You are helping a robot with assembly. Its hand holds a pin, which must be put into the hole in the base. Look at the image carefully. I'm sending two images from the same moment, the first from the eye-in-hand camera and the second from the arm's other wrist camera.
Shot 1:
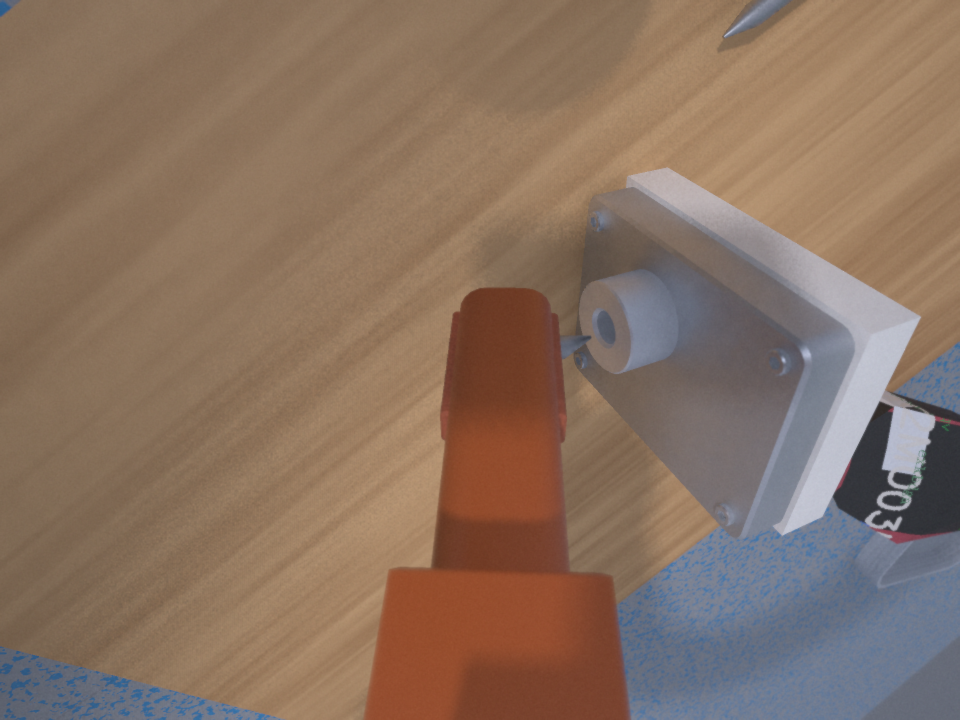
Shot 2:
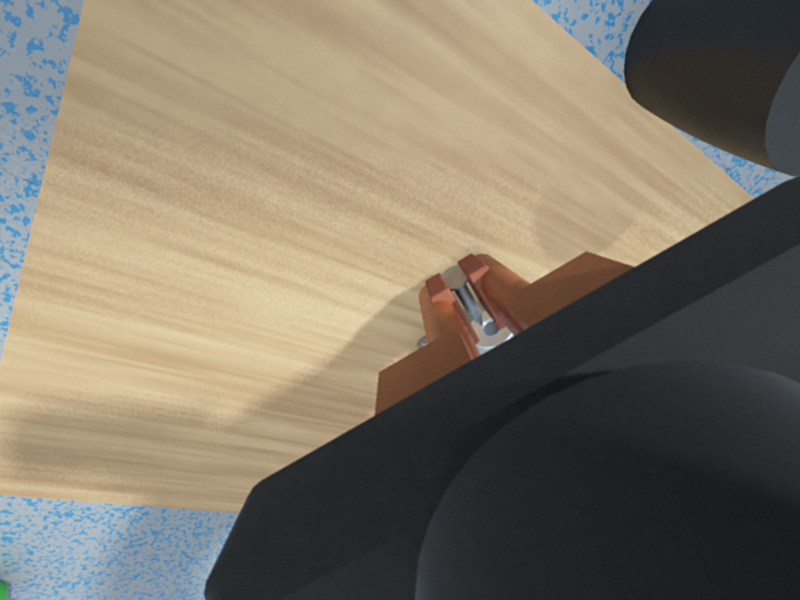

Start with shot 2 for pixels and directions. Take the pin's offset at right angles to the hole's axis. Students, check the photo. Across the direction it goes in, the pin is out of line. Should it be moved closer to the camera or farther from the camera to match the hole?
Closer
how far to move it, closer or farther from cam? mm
closer, 1.6 mm
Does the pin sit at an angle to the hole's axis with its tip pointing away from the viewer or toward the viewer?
away
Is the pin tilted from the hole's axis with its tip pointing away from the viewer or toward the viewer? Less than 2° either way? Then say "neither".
away
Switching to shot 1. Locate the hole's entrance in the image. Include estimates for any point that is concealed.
[603, 328]
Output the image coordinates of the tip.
[590, 337]
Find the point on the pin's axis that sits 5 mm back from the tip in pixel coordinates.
[571, 343]
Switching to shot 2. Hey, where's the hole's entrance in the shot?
[491, 326]
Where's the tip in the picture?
[481, 325]
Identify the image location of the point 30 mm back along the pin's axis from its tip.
[455, 279]
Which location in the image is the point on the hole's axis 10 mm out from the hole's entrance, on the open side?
[482, 311]
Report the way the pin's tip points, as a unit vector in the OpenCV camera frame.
[0.44, 0.60, 0.67]
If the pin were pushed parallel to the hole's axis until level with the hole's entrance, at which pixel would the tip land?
[483, 327]
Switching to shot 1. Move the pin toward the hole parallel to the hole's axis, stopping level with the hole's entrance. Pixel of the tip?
[598, 334]
